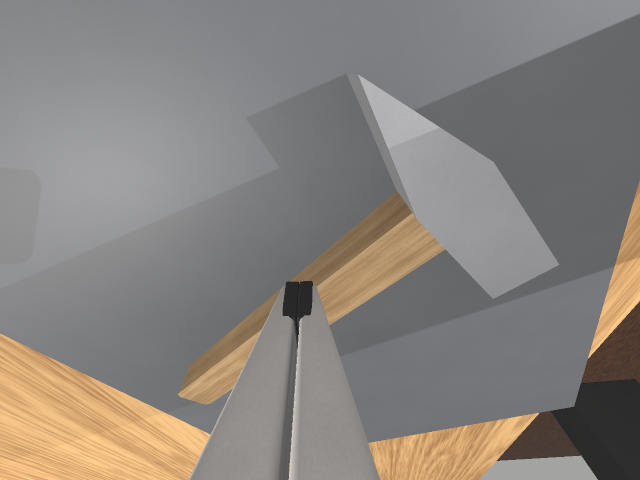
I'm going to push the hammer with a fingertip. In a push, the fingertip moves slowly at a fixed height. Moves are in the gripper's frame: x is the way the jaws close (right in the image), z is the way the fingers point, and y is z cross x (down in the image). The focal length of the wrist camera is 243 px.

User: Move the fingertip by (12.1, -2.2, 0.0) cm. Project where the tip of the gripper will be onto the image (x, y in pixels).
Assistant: (575, 253)

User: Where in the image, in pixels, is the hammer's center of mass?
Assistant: (430, 224)

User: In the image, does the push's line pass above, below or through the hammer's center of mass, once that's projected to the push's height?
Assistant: Below it

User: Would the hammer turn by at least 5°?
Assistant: Yes

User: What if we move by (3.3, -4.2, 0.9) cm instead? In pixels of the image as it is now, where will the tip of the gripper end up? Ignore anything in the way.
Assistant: (373, 209)

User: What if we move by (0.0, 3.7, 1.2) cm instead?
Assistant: (305, 322)

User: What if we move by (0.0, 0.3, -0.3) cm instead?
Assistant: (300, 304)

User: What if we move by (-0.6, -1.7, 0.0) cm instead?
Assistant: (284, 270)

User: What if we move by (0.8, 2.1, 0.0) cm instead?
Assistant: (318, 322)
